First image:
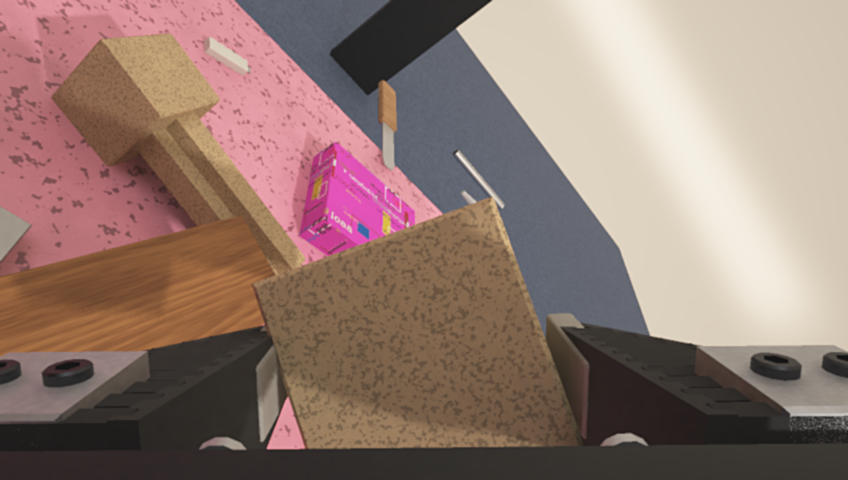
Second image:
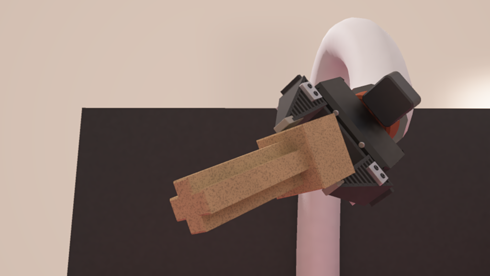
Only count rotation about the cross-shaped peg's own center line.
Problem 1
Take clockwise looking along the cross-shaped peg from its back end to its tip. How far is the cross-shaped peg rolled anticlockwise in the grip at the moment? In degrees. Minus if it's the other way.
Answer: 19
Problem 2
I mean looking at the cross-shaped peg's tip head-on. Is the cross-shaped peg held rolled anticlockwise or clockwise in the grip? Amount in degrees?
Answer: 19° clockwise
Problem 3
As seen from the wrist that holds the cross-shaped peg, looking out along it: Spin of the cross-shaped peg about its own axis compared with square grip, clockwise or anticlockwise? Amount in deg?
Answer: 19° anticlockwise
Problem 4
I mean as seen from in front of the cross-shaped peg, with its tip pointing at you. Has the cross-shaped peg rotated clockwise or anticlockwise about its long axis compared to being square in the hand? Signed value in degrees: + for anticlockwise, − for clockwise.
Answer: -19
